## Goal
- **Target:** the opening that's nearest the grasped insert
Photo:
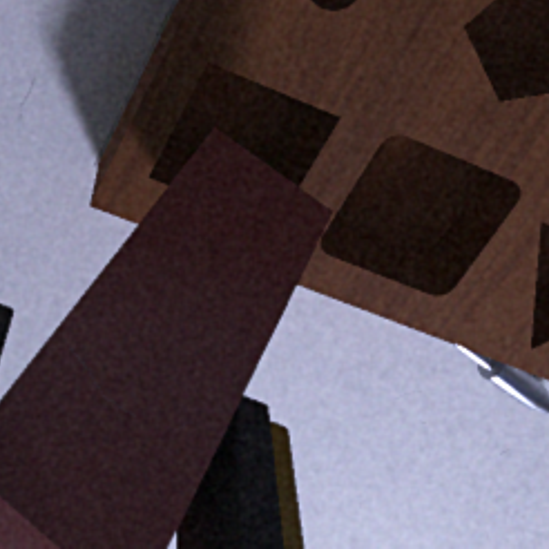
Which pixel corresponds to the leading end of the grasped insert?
(244, 209)
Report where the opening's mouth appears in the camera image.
(243, 148)
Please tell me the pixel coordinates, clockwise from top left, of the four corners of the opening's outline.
(208, 62), (341, 117), (274, 226), (148, 177)
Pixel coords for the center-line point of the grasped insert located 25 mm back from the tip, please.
(188, 297)
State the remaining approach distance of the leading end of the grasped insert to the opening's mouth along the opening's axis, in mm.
11.7 mm
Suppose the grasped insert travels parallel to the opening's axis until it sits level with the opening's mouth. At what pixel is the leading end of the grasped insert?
(241, 175)
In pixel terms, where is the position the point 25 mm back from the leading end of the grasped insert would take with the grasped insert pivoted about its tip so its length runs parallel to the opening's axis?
(251, 298)
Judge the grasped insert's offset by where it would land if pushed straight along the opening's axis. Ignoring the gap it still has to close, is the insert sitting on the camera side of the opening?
No
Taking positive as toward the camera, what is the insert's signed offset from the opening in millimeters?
-6.9 mm
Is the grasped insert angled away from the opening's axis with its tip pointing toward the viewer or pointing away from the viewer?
Toward
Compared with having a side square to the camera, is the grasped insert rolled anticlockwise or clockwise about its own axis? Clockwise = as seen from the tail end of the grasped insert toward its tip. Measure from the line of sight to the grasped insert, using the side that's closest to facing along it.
Clockwise
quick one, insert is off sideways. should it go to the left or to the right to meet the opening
to the right
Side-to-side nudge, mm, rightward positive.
0.8 mm
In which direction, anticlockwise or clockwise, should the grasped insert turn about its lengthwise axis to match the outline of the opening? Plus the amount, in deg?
1° anticlockwise
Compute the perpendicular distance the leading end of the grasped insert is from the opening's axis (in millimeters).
7.0
